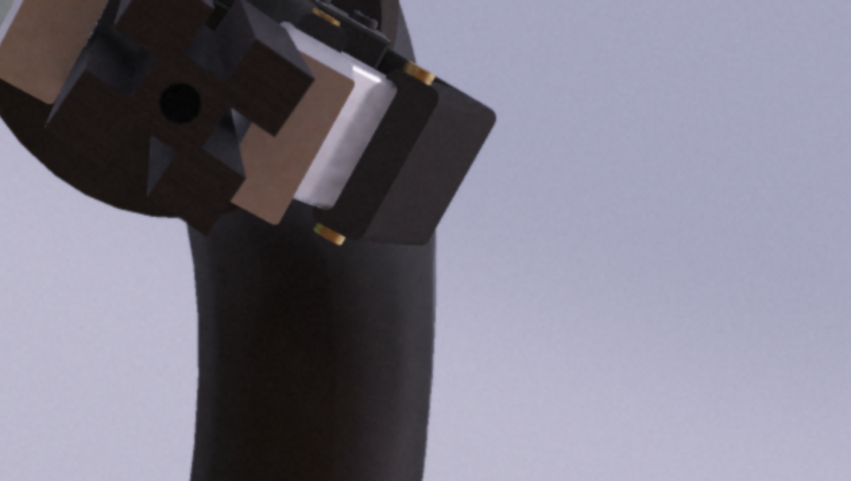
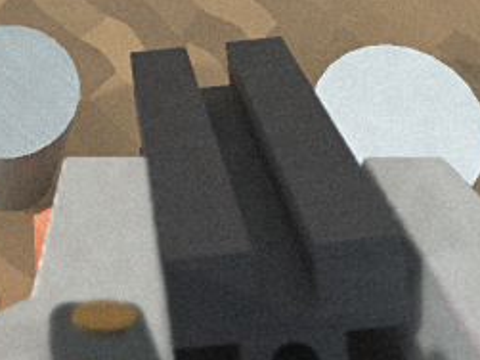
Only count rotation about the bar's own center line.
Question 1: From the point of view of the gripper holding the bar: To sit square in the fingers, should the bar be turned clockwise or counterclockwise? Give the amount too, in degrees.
6° clockwise
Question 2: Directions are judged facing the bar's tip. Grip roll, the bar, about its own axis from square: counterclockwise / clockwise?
Clockwise
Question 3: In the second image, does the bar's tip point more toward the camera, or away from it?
Away
